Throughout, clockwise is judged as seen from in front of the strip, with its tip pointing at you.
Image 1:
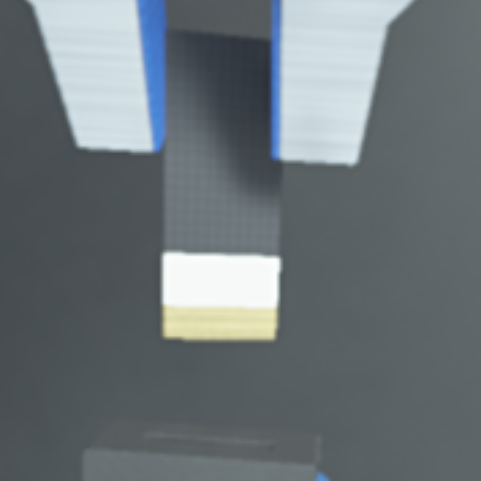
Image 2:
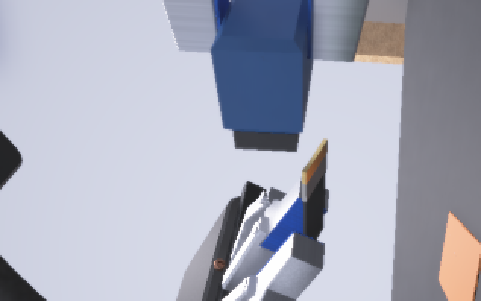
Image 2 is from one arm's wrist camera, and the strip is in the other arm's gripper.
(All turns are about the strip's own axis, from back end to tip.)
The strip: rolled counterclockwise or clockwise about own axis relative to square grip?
clockwise
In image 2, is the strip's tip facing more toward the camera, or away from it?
toward
